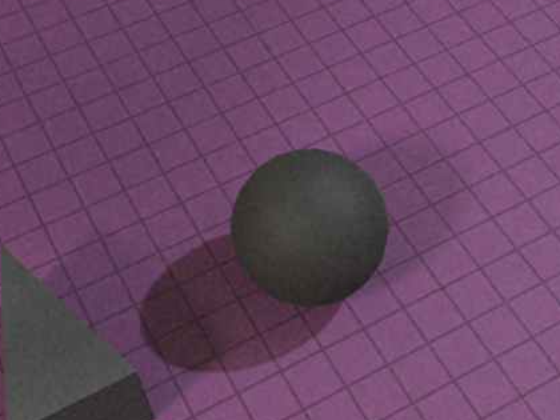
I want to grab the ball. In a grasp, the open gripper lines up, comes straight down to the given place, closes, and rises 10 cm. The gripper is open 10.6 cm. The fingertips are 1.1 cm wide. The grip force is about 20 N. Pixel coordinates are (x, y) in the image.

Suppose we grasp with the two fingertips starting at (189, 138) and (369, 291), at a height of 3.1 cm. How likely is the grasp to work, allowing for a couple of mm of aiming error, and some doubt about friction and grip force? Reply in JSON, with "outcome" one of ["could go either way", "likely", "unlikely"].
{"outcome": "likely"}
